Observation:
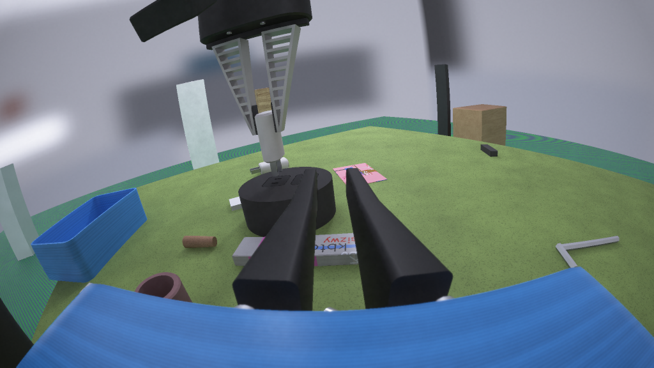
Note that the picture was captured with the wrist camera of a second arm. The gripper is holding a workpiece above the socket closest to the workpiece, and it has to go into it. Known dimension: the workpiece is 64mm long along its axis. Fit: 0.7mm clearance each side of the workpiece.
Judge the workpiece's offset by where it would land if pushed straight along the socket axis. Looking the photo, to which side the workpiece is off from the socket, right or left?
Right

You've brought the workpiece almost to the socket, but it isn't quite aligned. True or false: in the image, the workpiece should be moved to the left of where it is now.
True

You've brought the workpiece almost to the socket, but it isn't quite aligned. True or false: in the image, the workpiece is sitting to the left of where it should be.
False
